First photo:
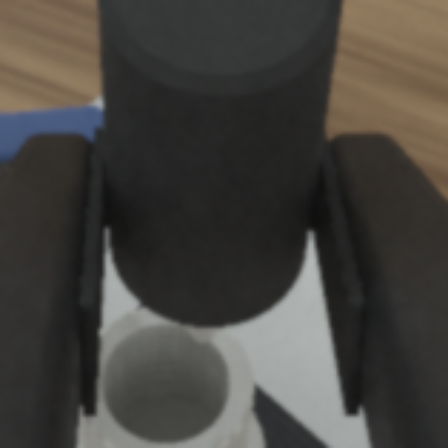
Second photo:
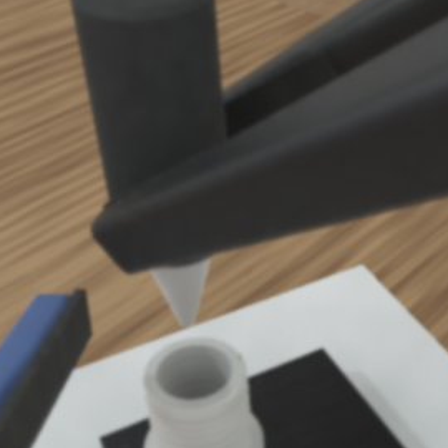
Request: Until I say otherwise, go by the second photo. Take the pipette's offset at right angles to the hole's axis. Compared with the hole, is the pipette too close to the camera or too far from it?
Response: Too far

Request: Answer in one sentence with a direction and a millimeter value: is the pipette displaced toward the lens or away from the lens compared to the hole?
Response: It is displaced 4.0 mm away from the lens.

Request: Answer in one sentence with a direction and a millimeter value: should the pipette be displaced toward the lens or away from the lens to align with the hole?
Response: It should be displaced 4.0 mm toward the lens.
